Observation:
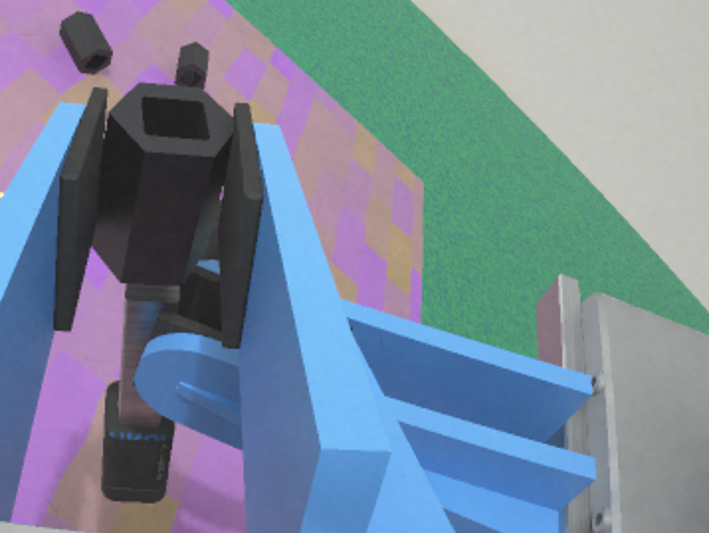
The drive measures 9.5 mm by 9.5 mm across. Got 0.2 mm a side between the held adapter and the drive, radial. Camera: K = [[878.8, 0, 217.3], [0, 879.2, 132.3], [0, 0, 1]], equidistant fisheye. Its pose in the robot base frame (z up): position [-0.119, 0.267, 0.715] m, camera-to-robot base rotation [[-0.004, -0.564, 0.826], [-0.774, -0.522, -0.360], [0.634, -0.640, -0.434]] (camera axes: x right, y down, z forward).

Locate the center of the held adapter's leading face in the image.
(147, 248)
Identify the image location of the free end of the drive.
(152, 281)
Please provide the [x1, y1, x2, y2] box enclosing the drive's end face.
[124, 259, 179, 303]
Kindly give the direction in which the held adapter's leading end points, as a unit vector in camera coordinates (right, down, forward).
[-0.20, 0.79, 0.58]
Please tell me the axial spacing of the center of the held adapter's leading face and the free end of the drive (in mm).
9.0
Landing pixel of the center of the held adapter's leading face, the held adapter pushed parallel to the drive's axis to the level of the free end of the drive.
(144, 282)
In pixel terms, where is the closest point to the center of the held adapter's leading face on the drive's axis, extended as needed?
(155, 247)
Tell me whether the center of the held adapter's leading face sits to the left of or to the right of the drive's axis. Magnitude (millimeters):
1.4 mm left
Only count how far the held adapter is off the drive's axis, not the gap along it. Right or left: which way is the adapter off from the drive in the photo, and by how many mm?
Left, 1.4 mm
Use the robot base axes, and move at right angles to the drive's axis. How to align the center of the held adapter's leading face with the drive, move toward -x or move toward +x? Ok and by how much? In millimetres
0.4 mm +x
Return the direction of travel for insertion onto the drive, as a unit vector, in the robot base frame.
[0.09, -0.54, -0.84]
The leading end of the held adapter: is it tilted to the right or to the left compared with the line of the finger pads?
Left
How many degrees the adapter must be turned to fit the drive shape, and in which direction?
5° clockwise
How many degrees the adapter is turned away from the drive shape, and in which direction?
5° counterclockwise
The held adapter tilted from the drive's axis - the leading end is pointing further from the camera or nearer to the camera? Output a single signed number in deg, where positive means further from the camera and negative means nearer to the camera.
-3
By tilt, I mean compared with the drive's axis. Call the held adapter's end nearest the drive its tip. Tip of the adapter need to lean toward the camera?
No
